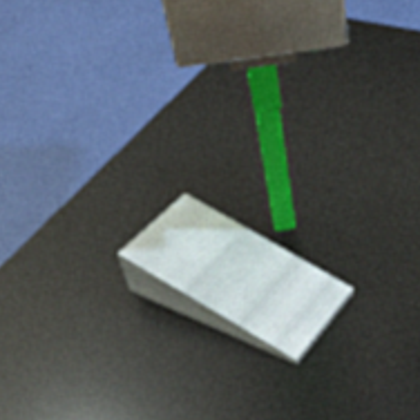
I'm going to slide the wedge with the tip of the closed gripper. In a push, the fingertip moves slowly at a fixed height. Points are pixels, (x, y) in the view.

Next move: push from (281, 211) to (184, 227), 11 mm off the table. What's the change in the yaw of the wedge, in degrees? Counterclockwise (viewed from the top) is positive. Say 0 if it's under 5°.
22
